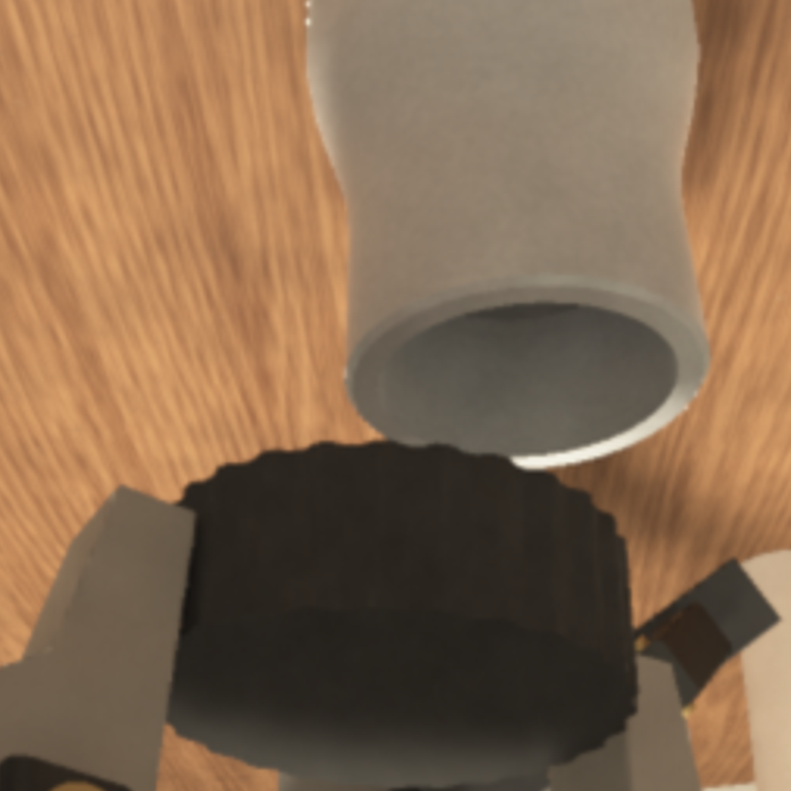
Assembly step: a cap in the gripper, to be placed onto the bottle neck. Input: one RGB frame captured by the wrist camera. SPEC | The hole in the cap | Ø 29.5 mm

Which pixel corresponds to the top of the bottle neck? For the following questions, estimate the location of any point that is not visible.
x=528, y=387
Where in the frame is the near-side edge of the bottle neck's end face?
x=533, y=286
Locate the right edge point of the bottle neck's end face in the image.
x=702, y=376
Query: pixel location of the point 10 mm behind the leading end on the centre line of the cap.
x=386, y=692
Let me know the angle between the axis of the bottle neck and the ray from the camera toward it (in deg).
59
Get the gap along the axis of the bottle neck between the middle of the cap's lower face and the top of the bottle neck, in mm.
13.6
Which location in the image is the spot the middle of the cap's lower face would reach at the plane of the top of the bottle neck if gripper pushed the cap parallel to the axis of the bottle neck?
x=390, y=406
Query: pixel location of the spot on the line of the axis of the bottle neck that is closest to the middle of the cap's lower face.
x=541, y=550
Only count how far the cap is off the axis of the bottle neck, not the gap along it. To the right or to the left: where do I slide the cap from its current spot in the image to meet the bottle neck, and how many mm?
To the right, 10.6 mm
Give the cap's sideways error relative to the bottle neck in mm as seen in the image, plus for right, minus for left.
-10.6 mm
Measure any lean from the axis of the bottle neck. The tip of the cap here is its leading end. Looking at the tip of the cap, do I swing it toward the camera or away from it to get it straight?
Toward
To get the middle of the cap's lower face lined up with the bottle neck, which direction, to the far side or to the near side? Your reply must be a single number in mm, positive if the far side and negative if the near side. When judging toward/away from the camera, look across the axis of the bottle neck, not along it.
-2.0
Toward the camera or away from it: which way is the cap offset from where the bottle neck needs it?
Away
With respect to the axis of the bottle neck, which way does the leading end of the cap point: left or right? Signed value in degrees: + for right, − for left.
2
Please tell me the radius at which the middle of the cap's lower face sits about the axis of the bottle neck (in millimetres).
10.8
